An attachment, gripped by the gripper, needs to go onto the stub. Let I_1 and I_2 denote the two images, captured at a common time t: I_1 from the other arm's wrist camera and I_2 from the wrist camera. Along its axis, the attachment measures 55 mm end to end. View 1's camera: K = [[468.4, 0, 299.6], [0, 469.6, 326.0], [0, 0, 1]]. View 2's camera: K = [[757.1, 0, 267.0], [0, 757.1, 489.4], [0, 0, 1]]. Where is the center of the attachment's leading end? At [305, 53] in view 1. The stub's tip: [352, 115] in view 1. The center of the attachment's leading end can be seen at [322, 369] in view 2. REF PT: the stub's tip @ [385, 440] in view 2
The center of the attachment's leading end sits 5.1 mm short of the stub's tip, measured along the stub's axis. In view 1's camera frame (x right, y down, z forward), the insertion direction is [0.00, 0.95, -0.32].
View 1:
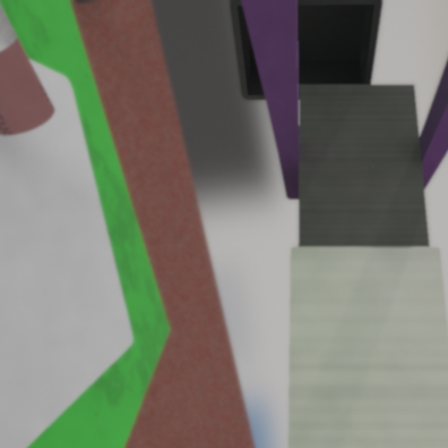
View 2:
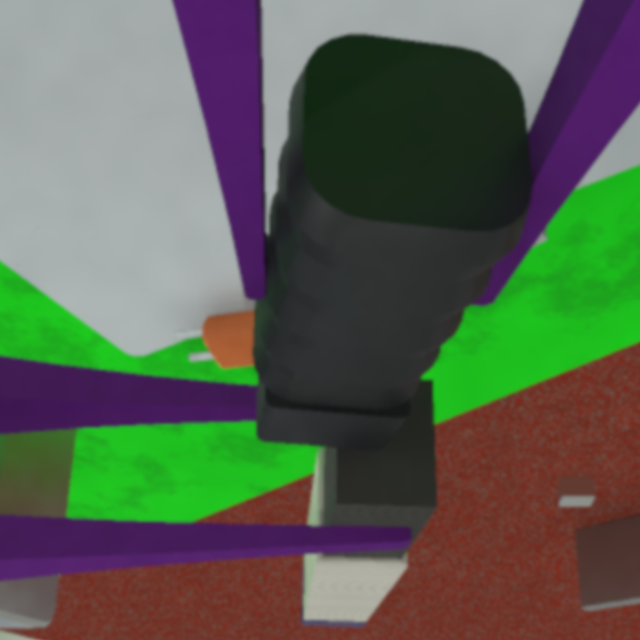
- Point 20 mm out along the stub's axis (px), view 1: [350, 48]
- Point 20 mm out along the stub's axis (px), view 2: [404, 390]
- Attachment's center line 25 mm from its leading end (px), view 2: [354, 287]
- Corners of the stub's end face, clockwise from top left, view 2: [337, 376], [433, 379], [437, 507], [335, 504]
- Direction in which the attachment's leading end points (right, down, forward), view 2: [-0.12, 0.32, 0.94]
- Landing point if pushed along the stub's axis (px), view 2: [320, 382]
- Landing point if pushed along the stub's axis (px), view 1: [305, 72]
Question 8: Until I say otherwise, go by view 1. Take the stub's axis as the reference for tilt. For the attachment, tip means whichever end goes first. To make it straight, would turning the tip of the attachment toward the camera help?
No
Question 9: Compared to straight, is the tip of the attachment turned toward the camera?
Yes
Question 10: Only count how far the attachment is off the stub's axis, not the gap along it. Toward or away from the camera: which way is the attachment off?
Toward the camera
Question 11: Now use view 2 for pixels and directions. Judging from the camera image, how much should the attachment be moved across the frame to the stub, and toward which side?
13.6 mm toward the right
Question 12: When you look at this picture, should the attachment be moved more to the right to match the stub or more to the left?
right
